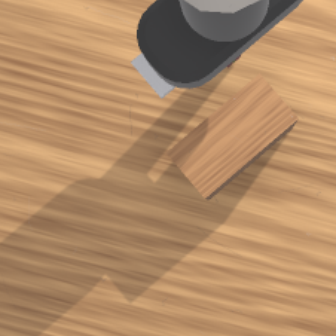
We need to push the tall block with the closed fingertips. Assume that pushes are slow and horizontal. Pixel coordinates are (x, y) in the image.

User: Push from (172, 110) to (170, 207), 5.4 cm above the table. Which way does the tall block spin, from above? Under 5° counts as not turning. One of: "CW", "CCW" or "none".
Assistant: CCW
